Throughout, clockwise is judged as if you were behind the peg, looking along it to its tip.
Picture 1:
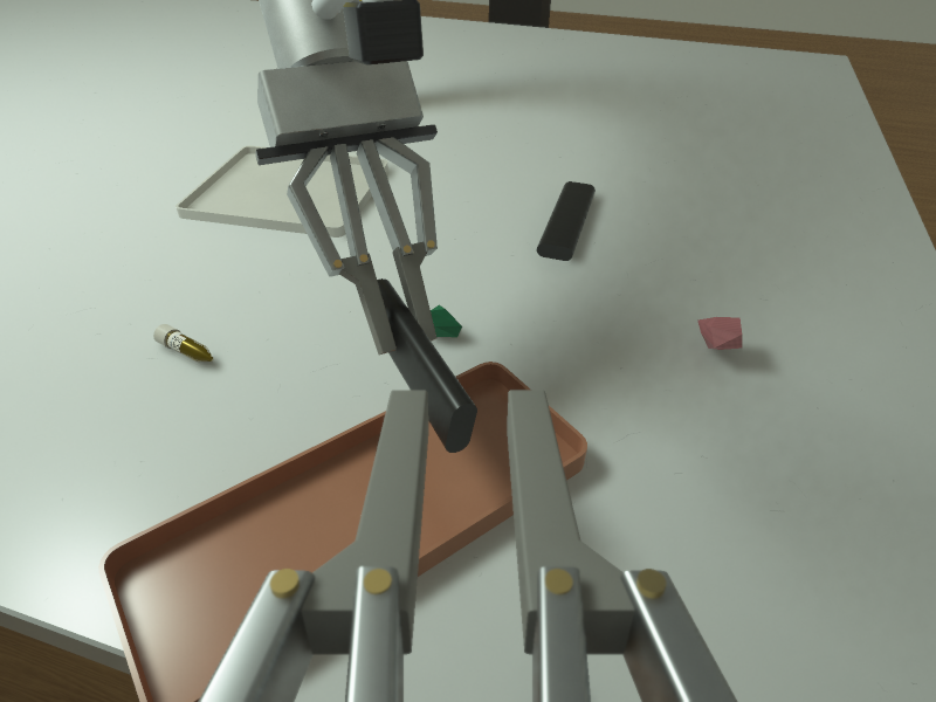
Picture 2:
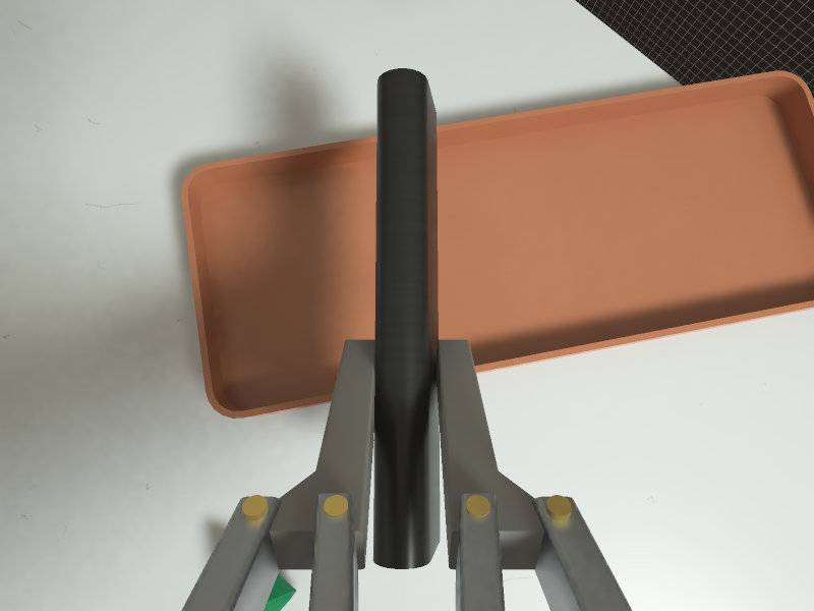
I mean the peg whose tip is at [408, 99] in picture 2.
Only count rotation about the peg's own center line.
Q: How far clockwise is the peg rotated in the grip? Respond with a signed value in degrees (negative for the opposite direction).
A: -10
